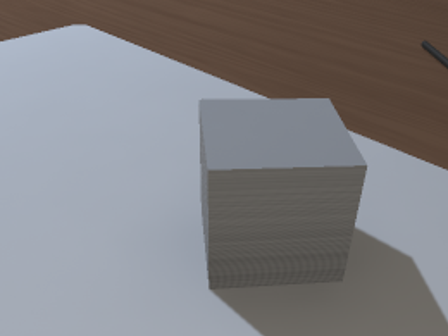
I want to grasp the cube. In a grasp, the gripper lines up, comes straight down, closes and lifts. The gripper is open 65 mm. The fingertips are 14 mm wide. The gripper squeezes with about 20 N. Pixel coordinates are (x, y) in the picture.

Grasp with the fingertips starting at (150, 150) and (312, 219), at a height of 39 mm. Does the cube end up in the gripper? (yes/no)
no
